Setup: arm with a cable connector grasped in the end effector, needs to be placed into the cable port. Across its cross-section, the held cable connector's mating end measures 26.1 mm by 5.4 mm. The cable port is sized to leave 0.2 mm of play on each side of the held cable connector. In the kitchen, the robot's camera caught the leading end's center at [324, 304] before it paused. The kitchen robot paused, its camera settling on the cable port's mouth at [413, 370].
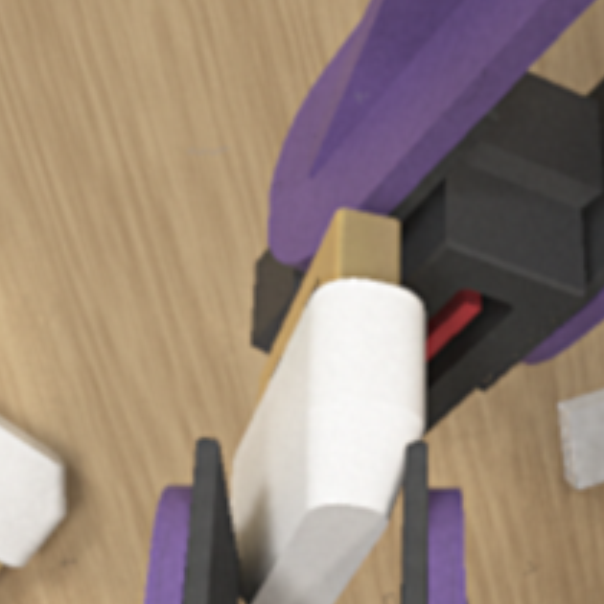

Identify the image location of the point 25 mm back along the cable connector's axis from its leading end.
[314, 560]
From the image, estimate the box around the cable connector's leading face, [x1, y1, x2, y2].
[257, 204, 402, 389]
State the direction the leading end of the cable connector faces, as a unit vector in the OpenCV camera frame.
[0.03, -0.89, 0.46]
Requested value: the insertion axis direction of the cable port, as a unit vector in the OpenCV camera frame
[0.02, -0.88, 0.47]
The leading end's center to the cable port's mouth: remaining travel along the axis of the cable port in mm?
2.6 mm
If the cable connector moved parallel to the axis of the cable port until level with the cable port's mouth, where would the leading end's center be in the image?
[325, 280]
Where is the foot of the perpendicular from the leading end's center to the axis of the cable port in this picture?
[413, 393]
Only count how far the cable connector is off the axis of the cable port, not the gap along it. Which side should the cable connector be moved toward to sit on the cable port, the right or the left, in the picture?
right
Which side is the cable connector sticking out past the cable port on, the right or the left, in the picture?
left
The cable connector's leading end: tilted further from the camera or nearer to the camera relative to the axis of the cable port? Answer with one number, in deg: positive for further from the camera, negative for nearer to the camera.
-0.4
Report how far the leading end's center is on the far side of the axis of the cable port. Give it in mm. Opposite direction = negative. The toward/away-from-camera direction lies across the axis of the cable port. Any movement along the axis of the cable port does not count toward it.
-13.5
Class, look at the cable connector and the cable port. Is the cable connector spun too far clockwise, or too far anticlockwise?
anticlockwise
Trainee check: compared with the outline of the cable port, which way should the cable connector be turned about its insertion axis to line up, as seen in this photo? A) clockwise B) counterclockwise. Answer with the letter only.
A
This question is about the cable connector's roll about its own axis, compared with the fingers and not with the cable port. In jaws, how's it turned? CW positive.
+18.1°
